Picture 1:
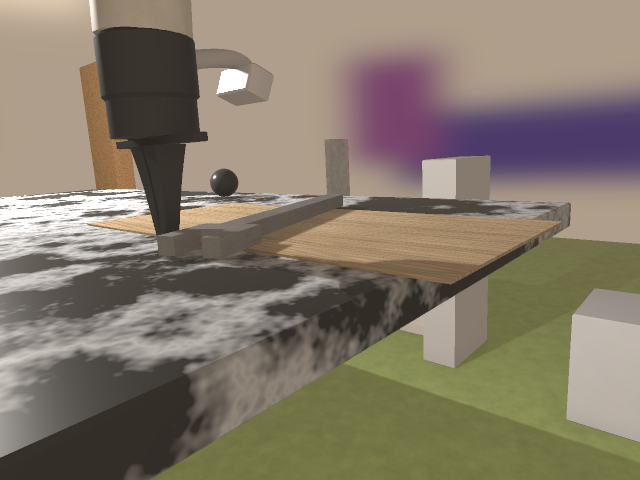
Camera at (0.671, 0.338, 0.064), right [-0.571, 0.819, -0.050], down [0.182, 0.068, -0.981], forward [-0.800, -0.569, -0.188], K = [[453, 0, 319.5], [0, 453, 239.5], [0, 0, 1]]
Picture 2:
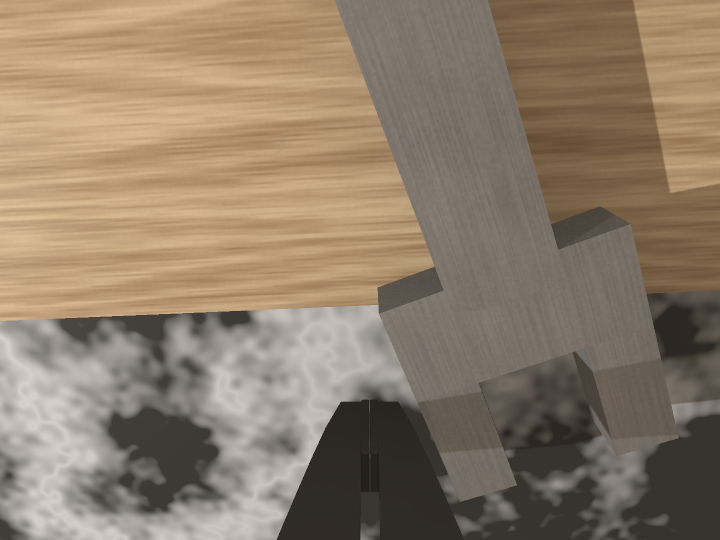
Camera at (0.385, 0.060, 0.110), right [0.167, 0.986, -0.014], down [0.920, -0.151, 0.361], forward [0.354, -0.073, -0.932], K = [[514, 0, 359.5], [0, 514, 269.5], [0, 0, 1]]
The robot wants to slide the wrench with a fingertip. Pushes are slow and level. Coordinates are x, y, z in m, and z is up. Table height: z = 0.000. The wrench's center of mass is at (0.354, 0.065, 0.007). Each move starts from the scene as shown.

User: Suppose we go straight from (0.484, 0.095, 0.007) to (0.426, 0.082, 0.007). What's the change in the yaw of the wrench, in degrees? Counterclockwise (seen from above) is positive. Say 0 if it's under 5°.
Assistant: 0

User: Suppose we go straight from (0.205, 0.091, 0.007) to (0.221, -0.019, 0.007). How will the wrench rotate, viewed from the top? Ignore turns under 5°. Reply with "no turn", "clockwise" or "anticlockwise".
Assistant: anticlockwise

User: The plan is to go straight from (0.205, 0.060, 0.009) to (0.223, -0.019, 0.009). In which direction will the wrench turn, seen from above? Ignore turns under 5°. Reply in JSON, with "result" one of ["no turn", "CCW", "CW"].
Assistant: {"result": "CCW"}

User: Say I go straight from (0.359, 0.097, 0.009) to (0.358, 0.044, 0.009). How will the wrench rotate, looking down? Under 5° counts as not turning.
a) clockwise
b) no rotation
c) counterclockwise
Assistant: a

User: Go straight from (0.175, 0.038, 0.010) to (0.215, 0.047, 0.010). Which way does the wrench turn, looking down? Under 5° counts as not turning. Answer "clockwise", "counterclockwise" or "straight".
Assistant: straight

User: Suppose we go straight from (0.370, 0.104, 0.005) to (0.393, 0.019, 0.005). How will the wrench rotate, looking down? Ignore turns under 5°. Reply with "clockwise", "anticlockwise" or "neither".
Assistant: clockwise

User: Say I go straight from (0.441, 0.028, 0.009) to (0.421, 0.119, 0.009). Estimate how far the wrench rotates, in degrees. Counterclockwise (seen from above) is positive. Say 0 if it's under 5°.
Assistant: 25

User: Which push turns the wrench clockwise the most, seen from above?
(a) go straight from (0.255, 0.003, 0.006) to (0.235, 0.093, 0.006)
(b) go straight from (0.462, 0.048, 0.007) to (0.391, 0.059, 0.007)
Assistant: (a)

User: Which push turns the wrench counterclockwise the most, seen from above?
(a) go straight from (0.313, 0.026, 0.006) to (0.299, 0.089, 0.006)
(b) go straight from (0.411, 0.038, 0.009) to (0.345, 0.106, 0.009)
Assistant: (b)

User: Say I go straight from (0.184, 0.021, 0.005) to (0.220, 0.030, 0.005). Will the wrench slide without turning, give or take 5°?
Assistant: Yes
